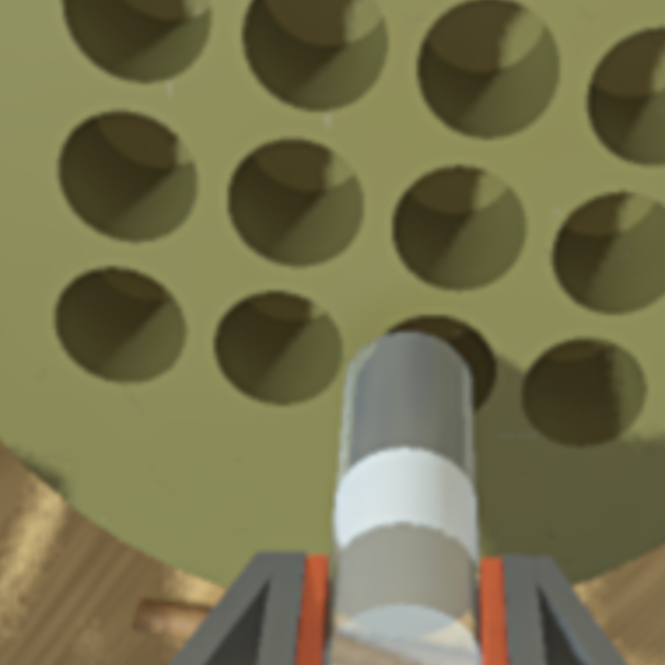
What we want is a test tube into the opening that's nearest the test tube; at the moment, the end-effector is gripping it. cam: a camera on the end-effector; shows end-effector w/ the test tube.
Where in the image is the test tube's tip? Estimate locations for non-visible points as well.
[408, 382]
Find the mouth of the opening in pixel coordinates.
[433, 371]
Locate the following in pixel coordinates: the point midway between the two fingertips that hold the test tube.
[404, 585]
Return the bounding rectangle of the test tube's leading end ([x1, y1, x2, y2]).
[352, 333, 464, 428]
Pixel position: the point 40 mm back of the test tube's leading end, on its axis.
[403, 604]
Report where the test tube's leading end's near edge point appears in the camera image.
[408, 333]
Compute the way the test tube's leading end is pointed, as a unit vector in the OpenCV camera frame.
[-0.02, -0.61, 0.79]
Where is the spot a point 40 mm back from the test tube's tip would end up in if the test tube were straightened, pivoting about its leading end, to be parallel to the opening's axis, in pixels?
[403, 592]
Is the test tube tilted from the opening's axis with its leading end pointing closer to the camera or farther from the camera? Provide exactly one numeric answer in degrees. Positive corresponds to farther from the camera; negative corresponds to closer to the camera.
-2
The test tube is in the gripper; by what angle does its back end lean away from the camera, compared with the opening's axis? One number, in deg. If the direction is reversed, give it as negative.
2
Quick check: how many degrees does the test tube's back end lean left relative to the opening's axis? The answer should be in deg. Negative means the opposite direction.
0
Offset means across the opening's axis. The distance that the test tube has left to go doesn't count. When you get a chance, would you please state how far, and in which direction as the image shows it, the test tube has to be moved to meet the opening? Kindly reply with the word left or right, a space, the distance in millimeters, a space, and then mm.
right 2.8 mm
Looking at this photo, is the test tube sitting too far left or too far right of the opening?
It's sitting too far left.
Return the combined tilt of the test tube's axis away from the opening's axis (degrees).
2 deg
